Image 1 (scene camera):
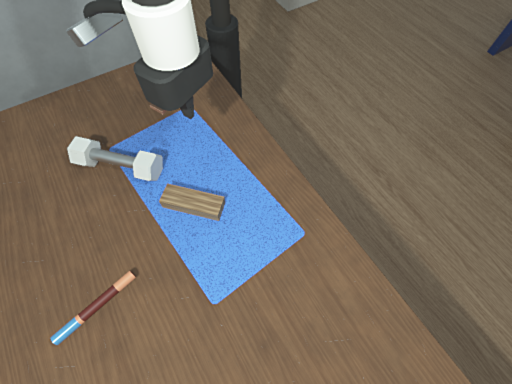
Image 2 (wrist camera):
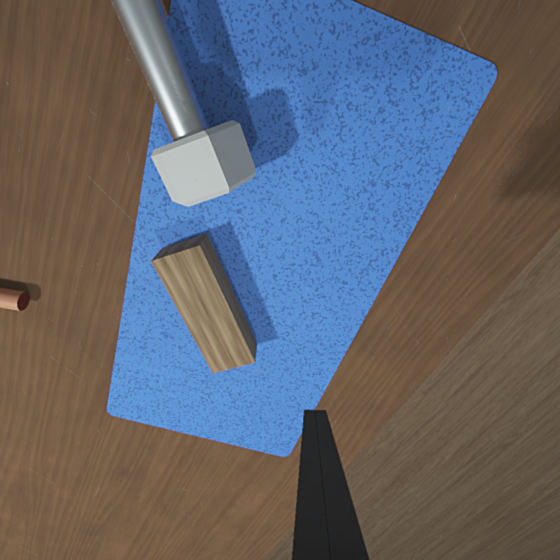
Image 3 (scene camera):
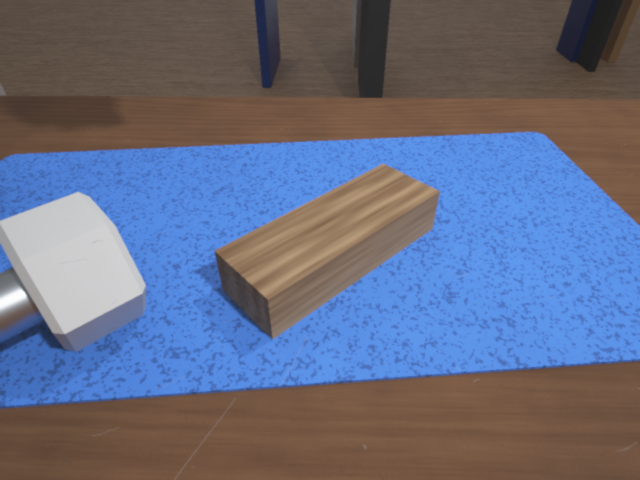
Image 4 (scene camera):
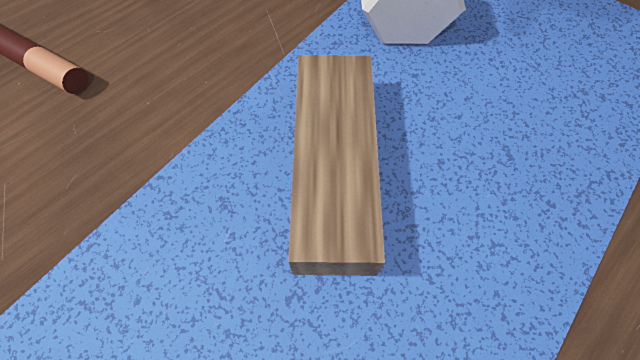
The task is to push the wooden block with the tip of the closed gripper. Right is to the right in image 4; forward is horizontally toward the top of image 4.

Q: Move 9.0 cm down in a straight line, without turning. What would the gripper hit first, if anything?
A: Nothing
